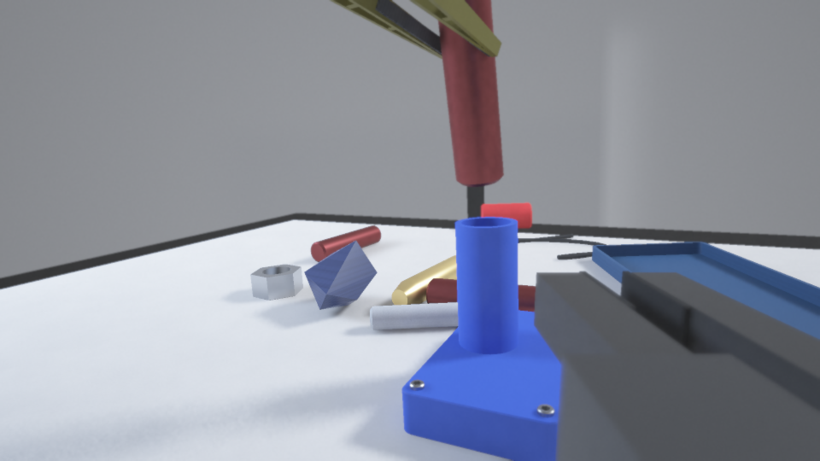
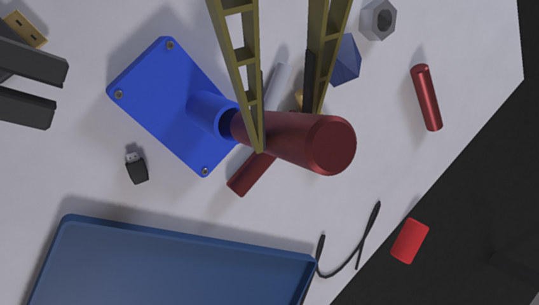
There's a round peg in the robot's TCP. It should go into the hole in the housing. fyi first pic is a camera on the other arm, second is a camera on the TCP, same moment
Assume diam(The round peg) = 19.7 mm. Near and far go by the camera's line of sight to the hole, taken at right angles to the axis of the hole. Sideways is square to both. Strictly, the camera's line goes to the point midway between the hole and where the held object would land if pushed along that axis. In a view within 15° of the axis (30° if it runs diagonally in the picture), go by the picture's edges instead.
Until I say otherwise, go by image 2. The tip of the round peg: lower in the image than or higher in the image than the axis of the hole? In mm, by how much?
higher, 2.2 mm

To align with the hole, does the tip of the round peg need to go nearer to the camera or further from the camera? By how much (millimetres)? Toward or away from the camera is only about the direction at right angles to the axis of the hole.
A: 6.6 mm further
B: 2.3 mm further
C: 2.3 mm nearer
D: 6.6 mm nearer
B

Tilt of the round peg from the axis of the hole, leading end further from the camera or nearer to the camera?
further

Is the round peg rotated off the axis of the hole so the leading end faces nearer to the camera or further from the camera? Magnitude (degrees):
further, 13°

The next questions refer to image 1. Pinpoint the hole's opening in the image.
(486, 222)

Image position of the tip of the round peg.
(480, 180)

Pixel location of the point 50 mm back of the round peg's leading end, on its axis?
(468, 52)

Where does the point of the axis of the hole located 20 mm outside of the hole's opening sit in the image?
(485, 175)

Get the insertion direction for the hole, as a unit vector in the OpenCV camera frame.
[0.05, 0.98, 0.19]

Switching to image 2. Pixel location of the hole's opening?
(234, 124)

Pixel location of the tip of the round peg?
(246, 126)

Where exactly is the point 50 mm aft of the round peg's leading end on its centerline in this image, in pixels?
(282, 134)

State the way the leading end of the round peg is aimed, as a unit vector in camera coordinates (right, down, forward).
[-0.37, -0.14, 0.92]

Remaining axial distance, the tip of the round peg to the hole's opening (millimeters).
18.1 mm

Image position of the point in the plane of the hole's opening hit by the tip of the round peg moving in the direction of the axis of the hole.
(232, 119)

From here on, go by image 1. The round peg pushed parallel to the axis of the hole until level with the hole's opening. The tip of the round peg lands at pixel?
(480, 223)

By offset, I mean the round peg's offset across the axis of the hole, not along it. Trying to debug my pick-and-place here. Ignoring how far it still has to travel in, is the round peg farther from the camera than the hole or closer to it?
Closer
